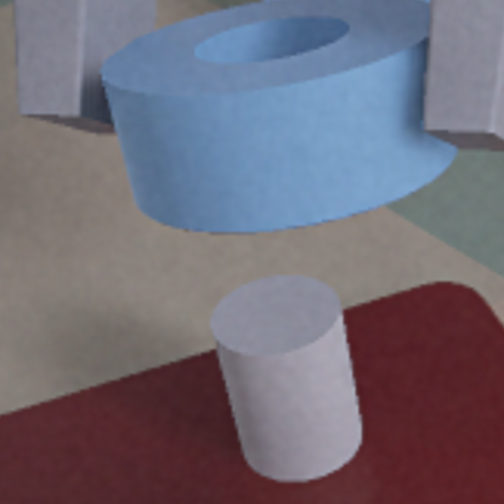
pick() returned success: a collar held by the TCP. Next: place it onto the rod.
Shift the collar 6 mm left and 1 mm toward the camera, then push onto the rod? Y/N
No. Swing the collar's back end 11° toward the camera, pivoting on its lower end. Then make that move, and push it straight on.

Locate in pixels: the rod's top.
[275, 313]

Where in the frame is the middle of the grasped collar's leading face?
[297, 166]

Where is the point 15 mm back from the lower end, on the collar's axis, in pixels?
[273, 43]

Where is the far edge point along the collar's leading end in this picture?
[285, 119]

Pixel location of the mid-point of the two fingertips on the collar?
[274, 133]

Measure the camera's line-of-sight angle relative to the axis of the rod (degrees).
53°

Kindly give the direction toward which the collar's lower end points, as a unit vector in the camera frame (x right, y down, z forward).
[0.12, 0.87, 0.48]

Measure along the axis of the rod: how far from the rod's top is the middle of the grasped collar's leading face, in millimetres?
20 mm

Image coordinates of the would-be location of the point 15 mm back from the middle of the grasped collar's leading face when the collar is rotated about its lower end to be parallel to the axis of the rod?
[276, 52]

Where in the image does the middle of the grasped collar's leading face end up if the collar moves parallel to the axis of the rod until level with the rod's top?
[321, 298]

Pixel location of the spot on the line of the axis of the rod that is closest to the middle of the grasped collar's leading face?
[247, 181]

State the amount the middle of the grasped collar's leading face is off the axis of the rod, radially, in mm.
6 mm
